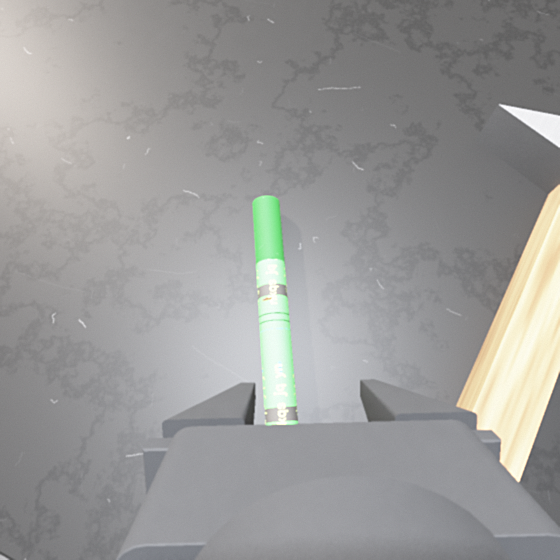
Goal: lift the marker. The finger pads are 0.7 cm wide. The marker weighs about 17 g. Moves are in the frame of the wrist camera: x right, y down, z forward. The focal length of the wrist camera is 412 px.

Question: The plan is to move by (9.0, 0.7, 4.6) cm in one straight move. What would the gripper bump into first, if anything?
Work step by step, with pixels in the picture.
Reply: Path of the gripper's tip: (307, 389) to (479, 378)
Height above the table: 5.6 cm to 1.0 cm
After 7.0 cm, a finger hits the hammer at (482, 385).
Answer: The hammer

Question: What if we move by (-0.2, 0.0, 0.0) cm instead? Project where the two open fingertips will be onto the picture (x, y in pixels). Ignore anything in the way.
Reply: (251, 390) and (355, 387)

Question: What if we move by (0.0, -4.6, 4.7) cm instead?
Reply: (261, 275) and (341, 273)

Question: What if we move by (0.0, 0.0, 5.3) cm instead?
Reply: (261, 363) and (340, 361)
